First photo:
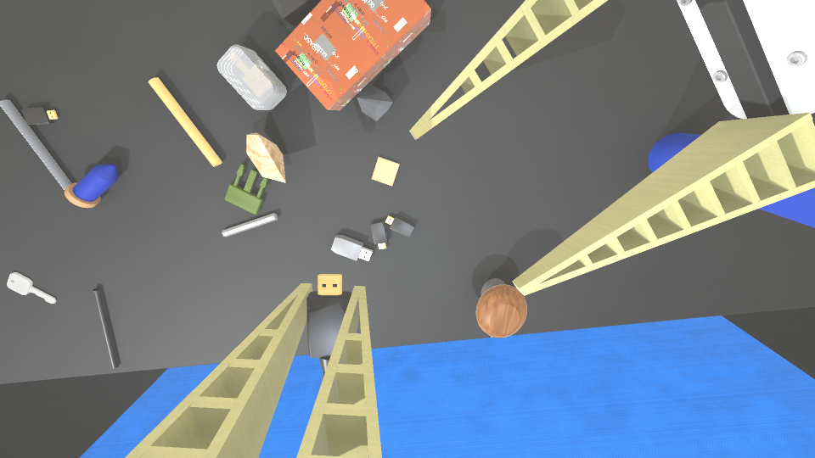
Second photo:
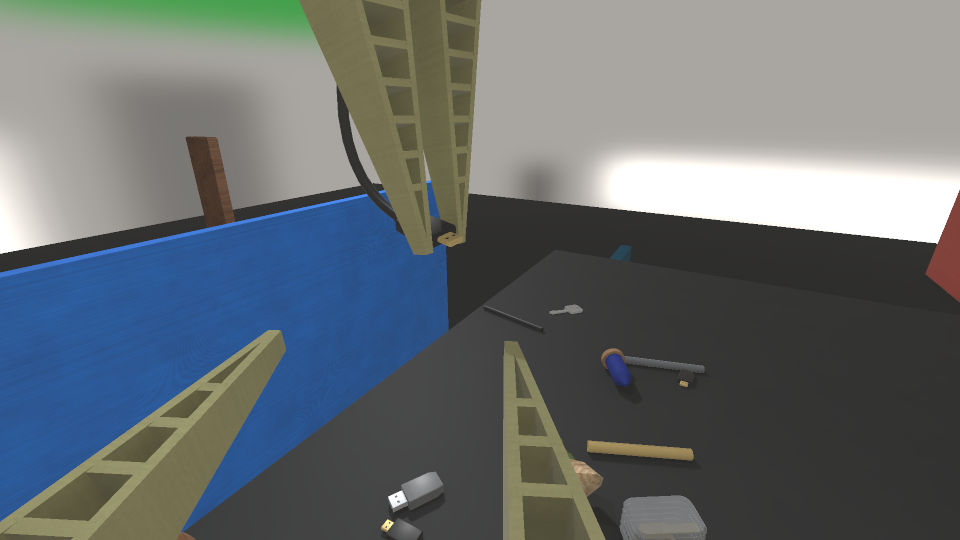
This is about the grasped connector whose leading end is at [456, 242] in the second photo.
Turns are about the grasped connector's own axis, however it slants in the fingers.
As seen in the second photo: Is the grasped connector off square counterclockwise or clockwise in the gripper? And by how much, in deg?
7° counterclockwise
